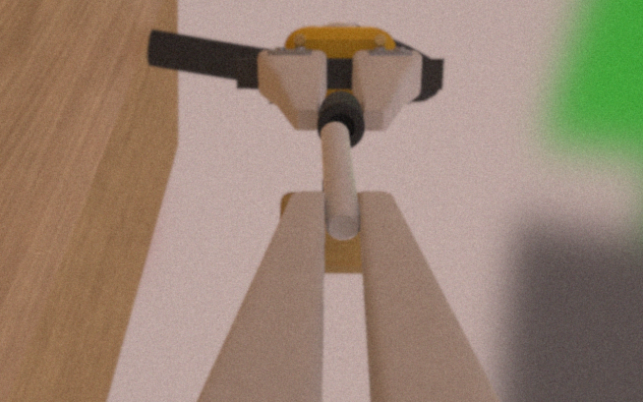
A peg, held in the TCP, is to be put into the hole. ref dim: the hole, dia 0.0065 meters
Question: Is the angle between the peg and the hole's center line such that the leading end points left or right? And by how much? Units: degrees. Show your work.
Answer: Leading end at (334, 133)
30 mm back along its center line: (341, 207)
If it were straight, that would be at (333, 165)
The difference has a component of 8.3 px right
At about 5.7 px/mm, that's 8.3 / 5.7 = 1.5 mm
Its back end leans asin(1.5 / 30) = 3° that way, so its leading end points left
Answer: left, 3 deg
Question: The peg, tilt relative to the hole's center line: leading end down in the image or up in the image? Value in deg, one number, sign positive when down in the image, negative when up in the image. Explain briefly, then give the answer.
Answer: Leading end at (334, 133)
30 mm back along its center line: (341, 207)
If it were straight, that would be at (333, 165)
The difference has a component of 43.3 px down in the image
At about 5.5 px/mm, that's 43.3 / 5.5 = 7.9 mm
Its back end leans asin(7.9 / 30) = 15° that way, so its leading end points up in the image
Answer: -15
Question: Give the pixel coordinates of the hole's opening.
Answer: (340, 127)
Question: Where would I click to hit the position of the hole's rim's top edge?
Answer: (341, 113)
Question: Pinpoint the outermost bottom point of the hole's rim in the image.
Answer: (340, 141)
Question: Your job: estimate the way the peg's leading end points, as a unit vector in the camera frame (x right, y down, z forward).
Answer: [-0.04, -0.56, 0.83]
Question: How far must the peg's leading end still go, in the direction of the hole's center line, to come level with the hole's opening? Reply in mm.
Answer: Can't tell exactly from nearly end-on: probably 0 to 14 mm. A look from the side would settle it.
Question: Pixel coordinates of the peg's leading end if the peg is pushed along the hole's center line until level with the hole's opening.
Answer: (334, 128)
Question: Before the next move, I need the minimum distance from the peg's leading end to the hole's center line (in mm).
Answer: 1.4 mm
